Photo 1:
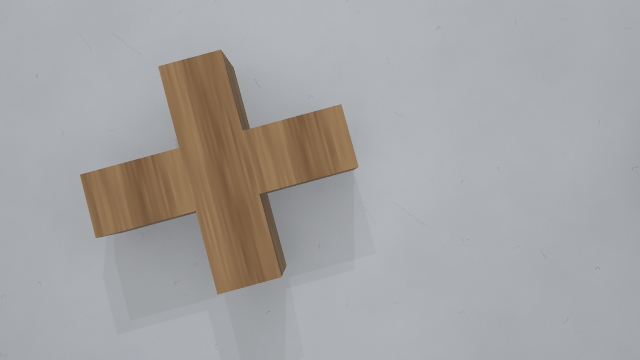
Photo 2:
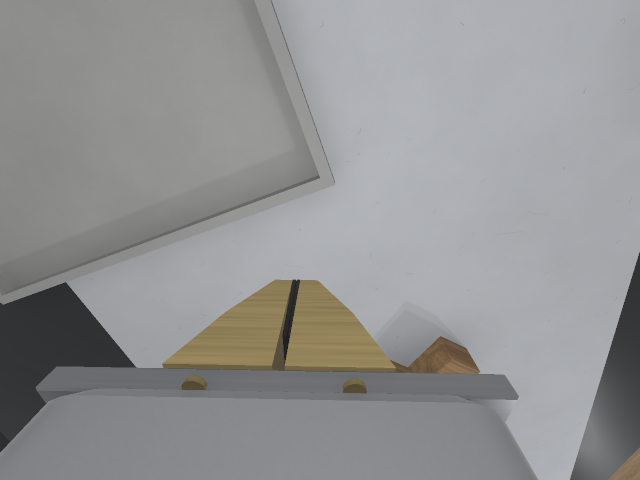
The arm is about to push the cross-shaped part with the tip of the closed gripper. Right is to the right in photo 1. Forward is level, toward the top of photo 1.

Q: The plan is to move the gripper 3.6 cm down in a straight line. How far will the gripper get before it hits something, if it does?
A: All the way
